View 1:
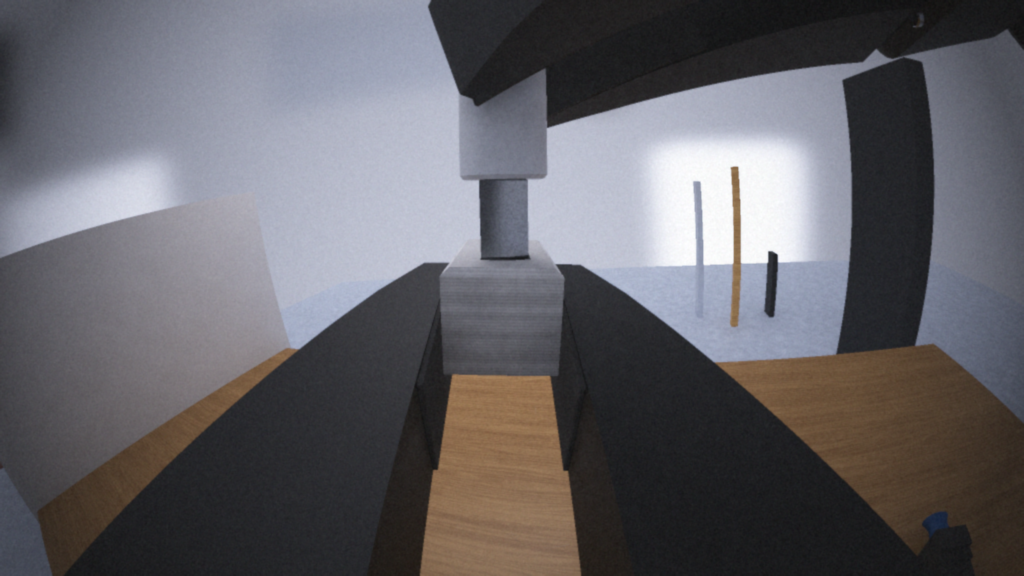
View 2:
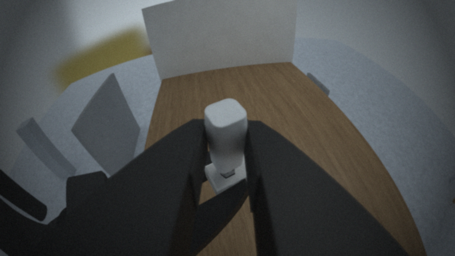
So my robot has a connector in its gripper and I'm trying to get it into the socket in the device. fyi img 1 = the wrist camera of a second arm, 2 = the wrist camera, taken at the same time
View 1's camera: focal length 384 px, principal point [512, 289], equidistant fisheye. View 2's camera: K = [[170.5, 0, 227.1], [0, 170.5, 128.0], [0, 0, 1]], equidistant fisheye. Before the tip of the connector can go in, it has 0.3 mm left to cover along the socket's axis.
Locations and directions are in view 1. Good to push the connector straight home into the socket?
Yes. It's lined up and straight, so guide it straight in.
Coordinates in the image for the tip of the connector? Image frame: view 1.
[504, 253]
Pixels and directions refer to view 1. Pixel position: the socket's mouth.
[505, 255]
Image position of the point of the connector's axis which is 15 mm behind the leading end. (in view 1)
[503, 160]
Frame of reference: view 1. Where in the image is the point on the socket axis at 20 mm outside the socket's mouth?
[507, 131]
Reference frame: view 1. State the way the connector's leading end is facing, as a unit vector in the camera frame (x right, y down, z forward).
[0.01, 0.96, 0.26]
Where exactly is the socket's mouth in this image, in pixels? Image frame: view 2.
[227, 170]
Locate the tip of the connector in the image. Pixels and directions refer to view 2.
[227, 170]
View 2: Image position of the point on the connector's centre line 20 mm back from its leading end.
[226, 151]
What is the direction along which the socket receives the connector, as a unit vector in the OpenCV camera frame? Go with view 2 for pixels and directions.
[-0.01, 0.63, 0.78]
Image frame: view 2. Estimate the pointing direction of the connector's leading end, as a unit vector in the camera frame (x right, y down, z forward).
[0.01, 0.65, 0.76]
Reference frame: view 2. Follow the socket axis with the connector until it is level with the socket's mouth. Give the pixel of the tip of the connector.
[227, 170]
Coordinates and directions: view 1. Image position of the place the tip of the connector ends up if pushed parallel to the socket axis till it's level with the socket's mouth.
[504, 255]
